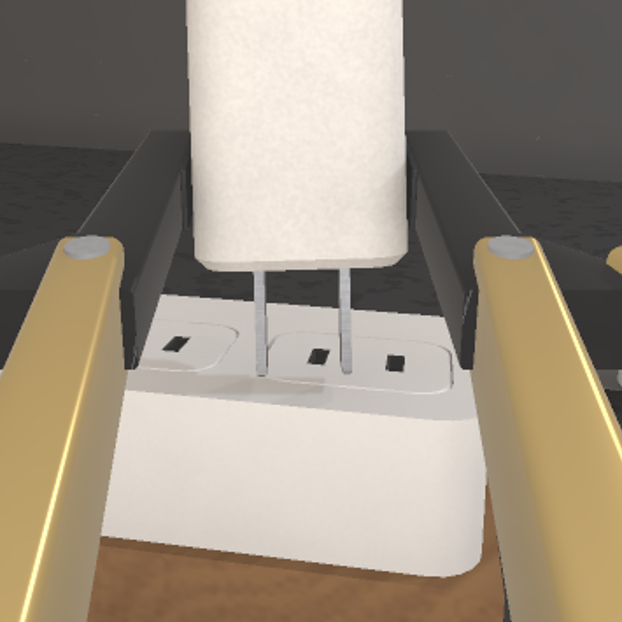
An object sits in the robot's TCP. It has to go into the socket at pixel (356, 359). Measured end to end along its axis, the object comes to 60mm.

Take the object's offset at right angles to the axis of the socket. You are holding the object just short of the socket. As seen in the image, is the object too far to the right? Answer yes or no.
No

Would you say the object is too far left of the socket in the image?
Yes

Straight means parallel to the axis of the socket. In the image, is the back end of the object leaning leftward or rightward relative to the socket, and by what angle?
Leftward, 4°

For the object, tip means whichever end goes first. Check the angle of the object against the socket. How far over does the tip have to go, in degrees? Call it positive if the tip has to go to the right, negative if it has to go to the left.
-4°

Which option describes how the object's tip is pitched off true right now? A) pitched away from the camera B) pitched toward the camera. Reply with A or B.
B

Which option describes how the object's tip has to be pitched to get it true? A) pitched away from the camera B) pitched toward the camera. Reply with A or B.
A

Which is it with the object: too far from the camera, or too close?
Too close to the camera, 11.7 mm.

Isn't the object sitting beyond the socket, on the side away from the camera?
No

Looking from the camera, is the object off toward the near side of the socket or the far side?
Near side
